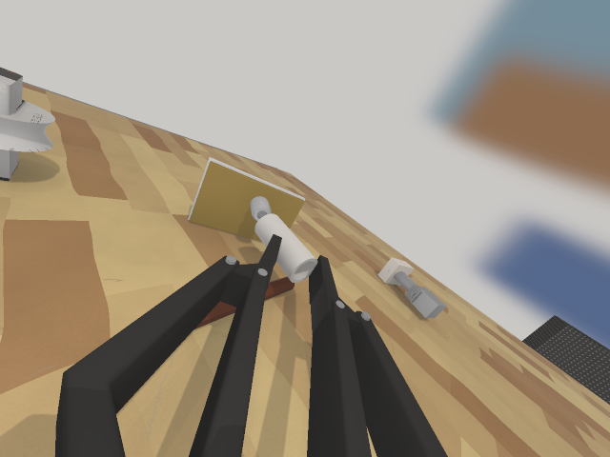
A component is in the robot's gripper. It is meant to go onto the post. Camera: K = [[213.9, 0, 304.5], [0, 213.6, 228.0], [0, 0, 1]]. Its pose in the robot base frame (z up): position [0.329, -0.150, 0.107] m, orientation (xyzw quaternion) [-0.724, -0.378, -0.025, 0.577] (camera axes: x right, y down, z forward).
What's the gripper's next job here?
Tilt the component's rear end 17.3 deg to the left and 15.3 deg nearer to the camera, pivoting on its leading end. Shift the component 2 mm to the left and 4 mm nearer to the camera. Then push it straight on.

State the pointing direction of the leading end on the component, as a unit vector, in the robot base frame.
[-0.98, 0.22, 0.02]

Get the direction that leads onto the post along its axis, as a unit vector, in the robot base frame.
[-0.81, 0.58, 0.00]

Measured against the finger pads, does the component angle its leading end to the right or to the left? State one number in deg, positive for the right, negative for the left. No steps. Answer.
-41.7

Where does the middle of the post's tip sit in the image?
(262, 215)

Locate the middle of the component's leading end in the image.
(267, 225)

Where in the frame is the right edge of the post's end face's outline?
(269, 213)

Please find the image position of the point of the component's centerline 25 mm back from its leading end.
(283, 244)

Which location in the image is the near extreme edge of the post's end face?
(260, 208)

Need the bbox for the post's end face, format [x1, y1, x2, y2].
[254, 208, 270, 222]

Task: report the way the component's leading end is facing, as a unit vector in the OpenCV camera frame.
[-0.57, -0.59, 0.57]

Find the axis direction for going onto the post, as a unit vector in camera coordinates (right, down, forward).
[-0.28, -0.50, 0.82]

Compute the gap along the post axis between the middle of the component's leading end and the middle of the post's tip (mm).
11

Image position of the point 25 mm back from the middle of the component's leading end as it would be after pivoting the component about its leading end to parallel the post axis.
(272, 241)

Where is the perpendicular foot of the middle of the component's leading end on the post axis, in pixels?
(263, 221)

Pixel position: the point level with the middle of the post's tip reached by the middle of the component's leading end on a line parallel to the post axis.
(265, 218)
